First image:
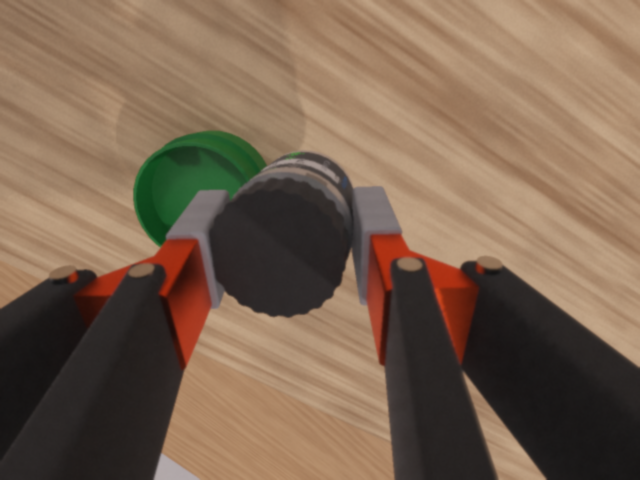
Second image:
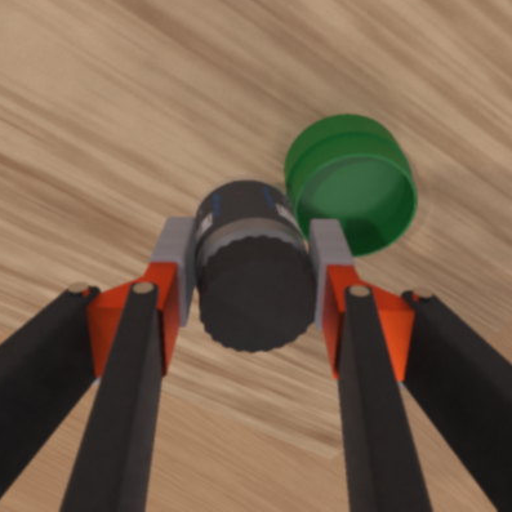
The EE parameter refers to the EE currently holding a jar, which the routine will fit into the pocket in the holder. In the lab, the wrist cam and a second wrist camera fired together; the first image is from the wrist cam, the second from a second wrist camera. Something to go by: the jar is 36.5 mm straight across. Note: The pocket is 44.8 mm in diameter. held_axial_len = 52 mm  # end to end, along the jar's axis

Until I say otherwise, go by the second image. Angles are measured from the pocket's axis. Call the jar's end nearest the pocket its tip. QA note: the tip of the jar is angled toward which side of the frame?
Left

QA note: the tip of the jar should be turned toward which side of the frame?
Right

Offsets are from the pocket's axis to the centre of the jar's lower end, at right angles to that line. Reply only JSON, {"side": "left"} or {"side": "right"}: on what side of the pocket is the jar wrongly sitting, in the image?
{"side": "left"}

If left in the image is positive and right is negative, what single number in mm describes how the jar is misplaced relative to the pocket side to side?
+43 mm
